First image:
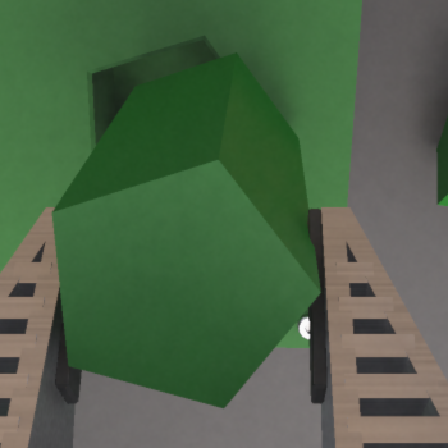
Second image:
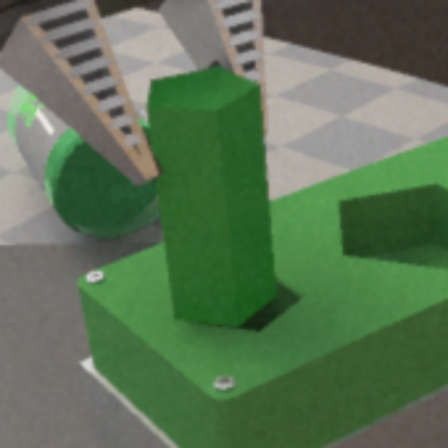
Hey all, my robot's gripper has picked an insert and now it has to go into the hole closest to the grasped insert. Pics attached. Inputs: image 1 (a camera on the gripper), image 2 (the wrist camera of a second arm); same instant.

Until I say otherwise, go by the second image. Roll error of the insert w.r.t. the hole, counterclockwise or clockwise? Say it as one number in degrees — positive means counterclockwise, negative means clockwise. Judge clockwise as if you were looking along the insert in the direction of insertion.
2
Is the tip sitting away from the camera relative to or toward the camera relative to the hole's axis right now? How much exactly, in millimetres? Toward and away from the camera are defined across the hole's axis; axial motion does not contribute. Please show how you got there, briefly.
The second image: tip at (220, 298), hole at (241, 298)
The first image: tip at (210, 138), hole at (173, 134)
Let g be the gap along the axis, d the offset away from the second image's camera, and s the offset to the right in the second image
s ≈ -5.9 mm
In the second image it looks 0.5 mm out along the axis: 0.84 g + 0.54 d + 0.01 s = 0.5
In the first image it looks -1.8 mm out along the axis: 0.27 g + 0.95 d - 0.17 s = -1.8
Solving: g = 3.1 mm, d = -3.8 mm
Answer: Toward, 3.8 mm
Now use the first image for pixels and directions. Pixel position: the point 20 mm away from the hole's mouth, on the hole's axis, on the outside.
(161, 166)
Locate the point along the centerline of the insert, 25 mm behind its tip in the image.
(201, 180)
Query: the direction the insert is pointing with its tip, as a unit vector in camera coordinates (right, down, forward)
[0.00, -0.41, 0.91]
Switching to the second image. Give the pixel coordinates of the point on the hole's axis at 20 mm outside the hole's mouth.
(235, 239)
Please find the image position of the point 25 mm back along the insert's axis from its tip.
(212, 222)
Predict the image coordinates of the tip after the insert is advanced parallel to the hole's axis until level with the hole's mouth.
(221, 307)
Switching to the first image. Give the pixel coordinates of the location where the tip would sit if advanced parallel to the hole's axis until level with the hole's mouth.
(211, 134)
